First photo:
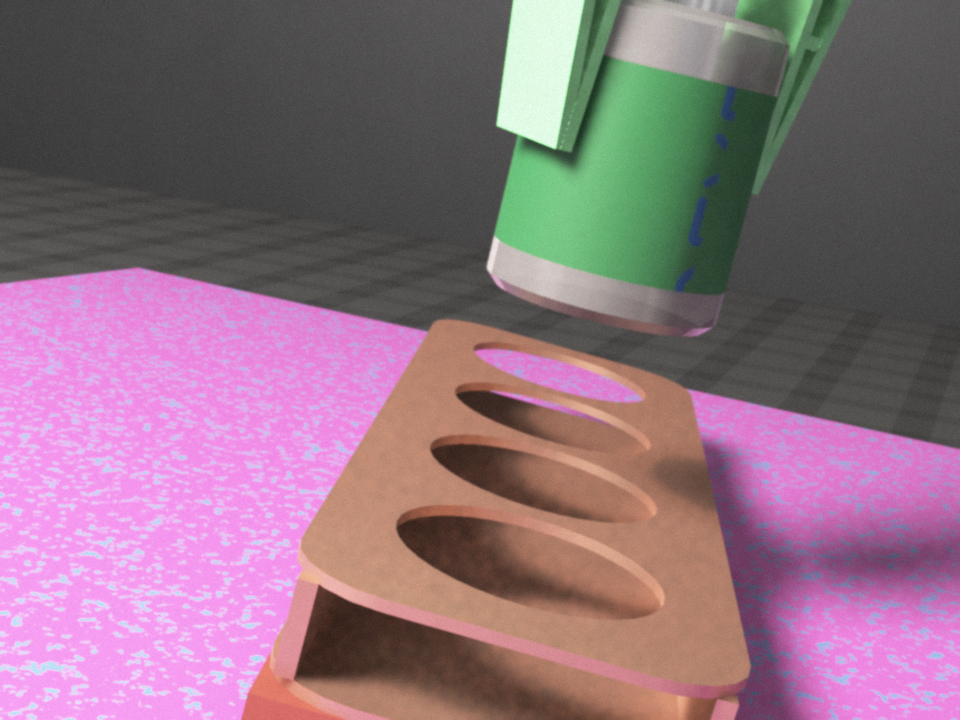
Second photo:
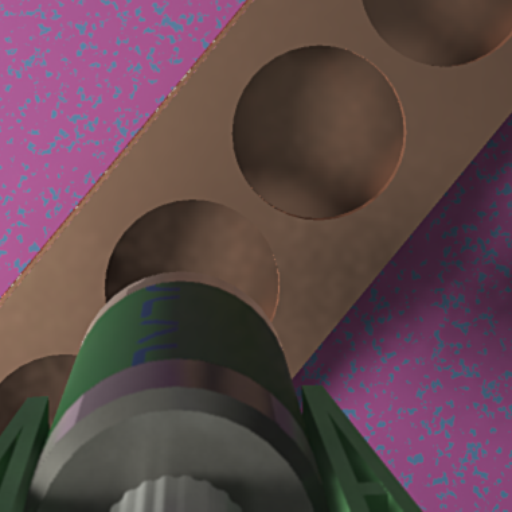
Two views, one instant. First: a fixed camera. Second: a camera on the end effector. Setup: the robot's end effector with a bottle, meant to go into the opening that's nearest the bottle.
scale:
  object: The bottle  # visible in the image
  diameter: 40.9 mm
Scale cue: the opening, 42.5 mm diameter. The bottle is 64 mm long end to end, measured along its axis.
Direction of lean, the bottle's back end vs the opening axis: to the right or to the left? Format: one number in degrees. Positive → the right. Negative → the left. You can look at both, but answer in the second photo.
-1.2
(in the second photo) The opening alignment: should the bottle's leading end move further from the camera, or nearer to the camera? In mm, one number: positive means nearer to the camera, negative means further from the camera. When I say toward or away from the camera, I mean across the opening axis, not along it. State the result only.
+5
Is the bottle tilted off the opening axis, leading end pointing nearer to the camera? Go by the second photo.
No
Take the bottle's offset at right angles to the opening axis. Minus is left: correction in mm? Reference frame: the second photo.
3 mm
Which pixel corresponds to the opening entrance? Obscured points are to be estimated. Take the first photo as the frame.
[543, 476]
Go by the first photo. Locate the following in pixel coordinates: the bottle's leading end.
[598, 305]
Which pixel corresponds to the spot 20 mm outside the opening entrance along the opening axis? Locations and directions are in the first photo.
[573, 372]
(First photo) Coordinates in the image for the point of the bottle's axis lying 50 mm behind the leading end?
[671, 19]
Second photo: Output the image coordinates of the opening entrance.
[192, 287]
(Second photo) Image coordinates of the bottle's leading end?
[181, 372]
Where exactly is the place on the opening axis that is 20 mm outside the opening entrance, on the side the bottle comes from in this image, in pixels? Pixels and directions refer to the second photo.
[194, 320]
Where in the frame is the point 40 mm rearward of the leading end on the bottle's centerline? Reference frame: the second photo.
[177, 497]
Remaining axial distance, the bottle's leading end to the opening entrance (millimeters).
34 mm
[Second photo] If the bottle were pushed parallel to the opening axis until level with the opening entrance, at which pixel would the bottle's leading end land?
[180, 306]
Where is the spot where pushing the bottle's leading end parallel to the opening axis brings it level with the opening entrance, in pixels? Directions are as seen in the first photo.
[546, 485]
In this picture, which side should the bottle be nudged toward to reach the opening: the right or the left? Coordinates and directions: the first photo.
It should be nudged toward the left.
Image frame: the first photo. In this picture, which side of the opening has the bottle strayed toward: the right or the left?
It has strayed toward the right.
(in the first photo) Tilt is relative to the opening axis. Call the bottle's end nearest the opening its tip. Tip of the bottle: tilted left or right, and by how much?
Right by 2.0°
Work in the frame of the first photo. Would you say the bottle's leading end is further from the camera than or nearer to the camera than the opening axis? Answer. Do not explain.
Nearer
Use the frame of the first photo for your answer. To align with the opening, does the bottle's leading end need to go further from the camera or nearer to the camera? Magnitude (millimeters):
Further, 5 mm
